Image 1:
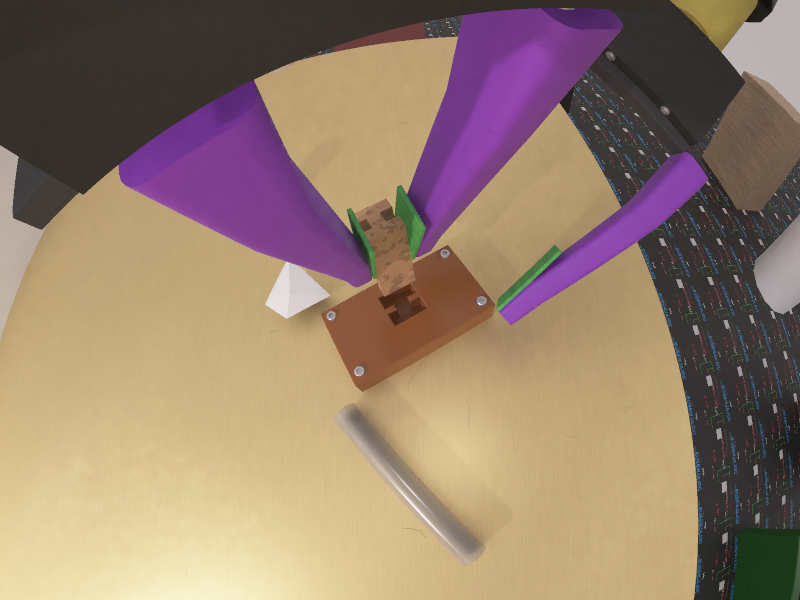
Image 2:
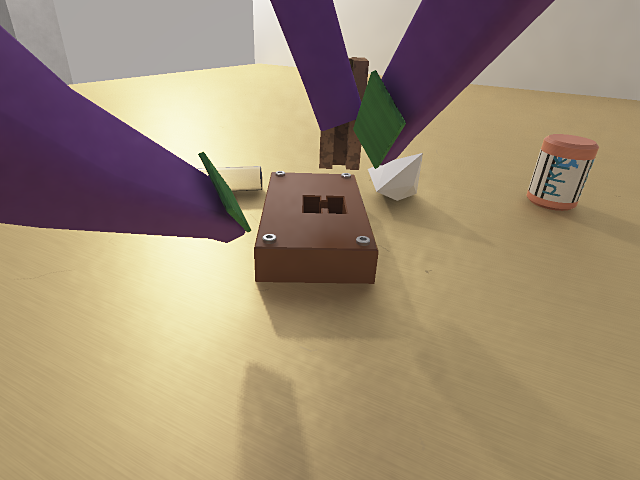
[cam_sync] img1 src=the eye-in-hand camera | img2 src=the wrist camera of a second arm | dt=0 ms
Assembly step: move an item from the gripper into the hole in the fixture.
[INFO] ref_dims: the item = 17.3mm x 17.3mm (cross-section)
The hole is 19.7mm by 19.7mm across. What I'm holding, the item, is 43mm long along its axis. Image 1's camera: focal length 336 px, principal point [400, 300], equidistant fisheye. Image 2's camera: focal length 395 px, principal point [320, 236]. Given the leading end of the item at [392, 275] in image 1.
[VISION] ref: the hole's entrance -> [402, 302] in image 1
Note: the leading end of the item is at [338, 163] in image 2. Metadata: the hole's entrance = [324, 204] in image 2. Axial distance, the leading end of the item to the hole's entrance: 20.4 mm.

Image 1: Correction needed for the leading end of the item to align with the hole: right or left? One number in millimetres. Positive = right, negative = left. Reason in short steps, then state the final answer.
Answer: Lower end at [392, 275], hole at [402, 302]
Gap along the axis ≈ 20.4 mm
Pushed straight in, it lands at [398, 294]
Its miss has a component of 2.0 px left
Scale that way ≈ 1.81 px/mm
Offset = 2.0 / 1.81 = 1.1 mm
Answer: 1.1
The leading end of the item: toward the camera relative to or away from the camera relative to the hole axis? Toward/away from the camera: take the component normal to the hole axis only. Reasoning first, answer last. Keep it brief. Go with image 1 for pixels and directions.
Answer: Image 1: lower end at [392, 275], hole at [402, 302]
Image 2: lower end at [338, 163], hole at [324, 204]
Let g be the gap along the axis, d the offset away from image 1's camera, and s the offset to the right in image 1
s ≈ -1.1 mm
In image 1 it looks 14.2 mm out along the axis: 0.47 g + 0.88 d + 0.01 s = 14.2
In image 2 it looks 18.7 mm out along the axis: 0.92 g - 0.08 d - 0.4 s = 18.7
Solving: g = 20.3 mm, d = 5.3 mm
Answer: away
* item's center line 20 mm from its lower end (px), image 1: [385, 253]
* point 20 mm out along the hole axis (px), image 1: [397, 284]
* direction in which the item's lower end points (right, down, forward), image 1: [0.13, 0.45, 0.88]
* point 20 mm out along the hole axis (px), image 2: [326, 163]
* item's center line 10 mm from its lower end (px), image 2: [339, 141]
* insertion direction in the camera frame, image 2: [-0.04, 0.88, 0.48]
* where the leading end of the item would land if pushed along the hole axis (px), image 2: [335, 204]
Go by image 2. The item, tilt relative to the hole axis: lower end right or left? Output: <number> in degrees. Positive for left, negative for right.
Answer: 0
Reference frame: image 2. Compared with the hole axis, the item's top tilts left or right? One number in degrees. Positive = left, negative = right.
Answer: 0
